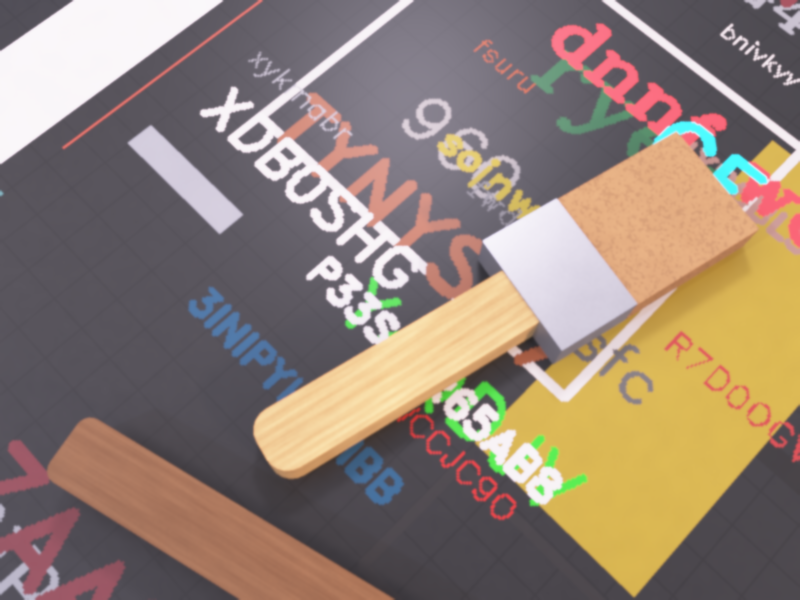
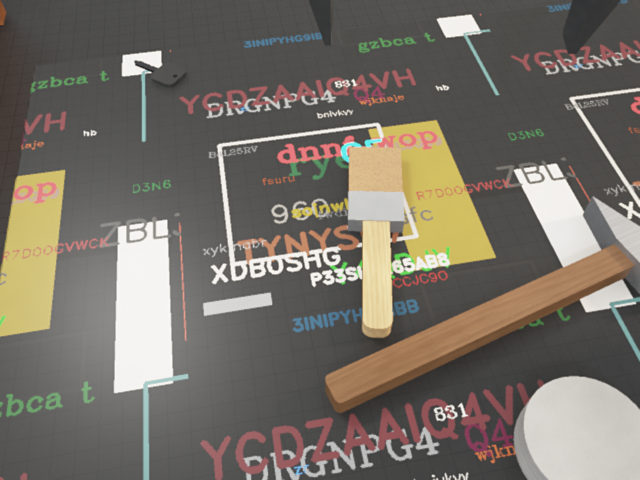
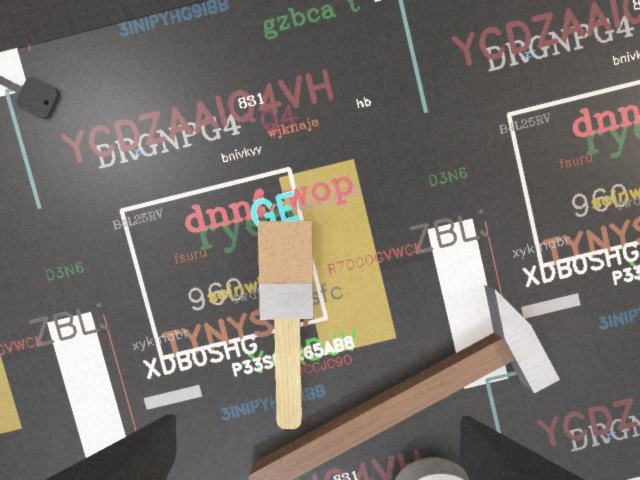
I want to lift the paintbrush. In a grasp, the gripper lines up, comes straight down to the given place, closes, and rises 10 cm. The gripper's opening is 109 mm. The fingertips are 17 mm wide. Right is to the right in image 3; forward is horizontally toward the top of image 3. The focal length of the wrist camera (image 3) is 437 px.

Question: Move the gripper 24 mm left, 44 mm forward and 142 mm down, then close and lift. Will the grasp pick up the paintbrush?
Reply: No.

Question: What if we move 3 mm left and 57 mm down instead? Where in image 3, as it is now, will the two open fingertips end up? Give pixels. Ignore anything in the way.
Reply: (206, 379) and (418, 380)

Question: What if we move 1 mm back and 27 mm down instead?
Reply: (196, 406) and (440, 407)
